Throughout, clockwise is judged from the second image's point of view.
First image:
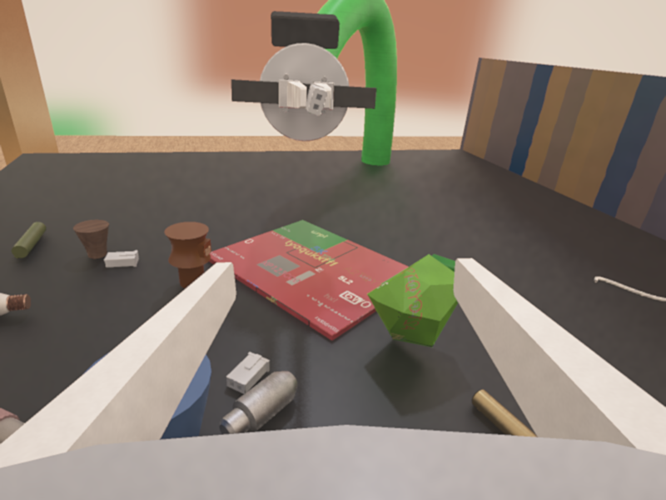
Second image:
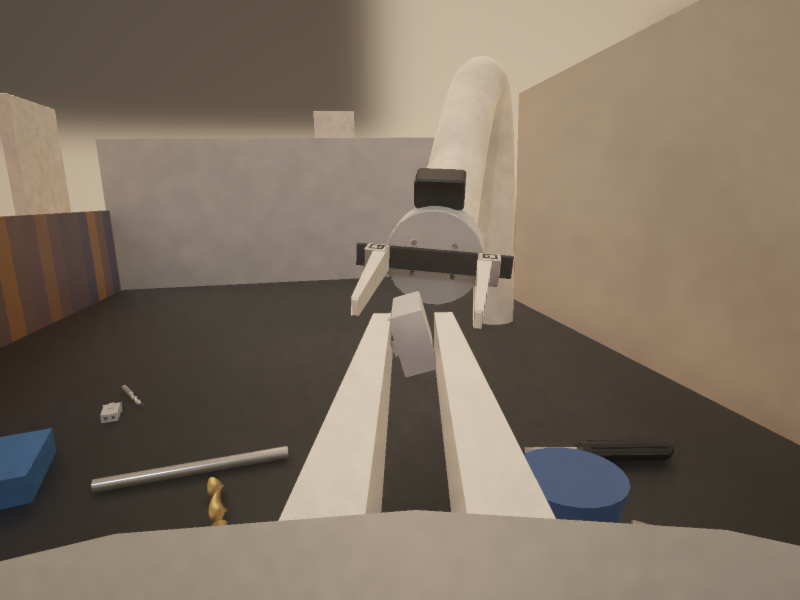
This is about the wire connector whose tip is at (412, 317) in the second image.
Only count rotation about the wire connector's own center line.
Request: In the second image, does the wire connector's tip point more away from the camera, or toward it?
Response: Away
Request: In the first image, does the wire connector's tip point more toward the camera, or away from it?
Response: Toward
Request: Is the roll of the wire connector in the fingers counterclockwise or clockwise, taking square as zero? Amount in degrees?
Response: Counterclockwise, 15°
